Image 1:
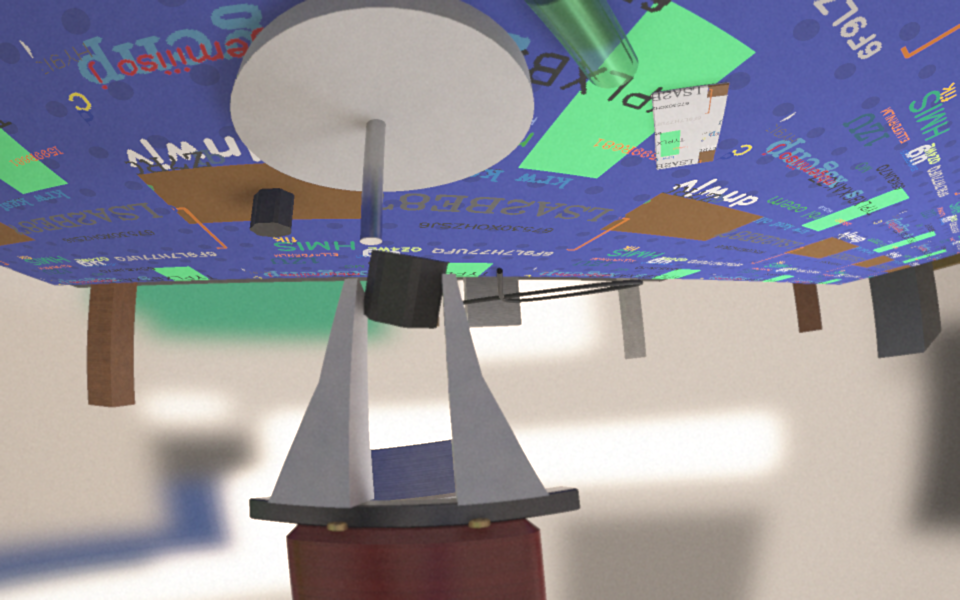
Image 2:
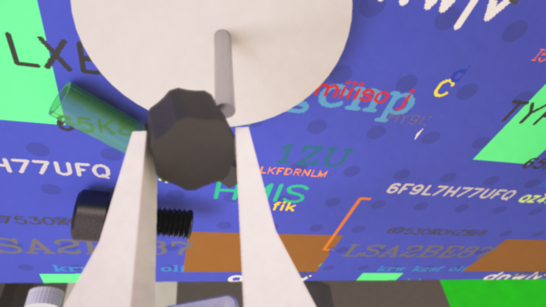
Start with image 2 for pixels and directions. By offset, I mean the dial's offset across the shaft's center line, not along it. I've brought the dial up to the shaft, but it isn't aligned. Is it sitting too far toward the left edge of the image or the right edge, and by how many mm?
The left edge, 12.3 mm

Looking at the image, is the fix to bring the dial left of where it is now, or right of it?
The fix is to bring it right.

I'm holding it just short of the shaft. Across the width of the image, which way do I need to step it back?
To the right.

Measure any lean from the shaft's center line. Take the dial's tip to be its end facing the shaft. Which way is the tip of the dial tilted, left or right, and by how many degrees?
Left, 10.9 degrees

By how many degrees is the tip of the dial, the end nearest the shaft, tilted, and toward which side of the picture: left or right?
10.9° to the left

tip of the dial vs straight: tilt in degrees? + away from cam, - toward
+17.2°

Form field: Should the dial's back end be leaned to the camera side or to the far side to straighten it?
The back end should be leaned 17.2° to the far side.

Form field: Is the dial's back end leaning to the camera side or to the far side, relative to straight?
The back end leans 17.2° to the camera side.
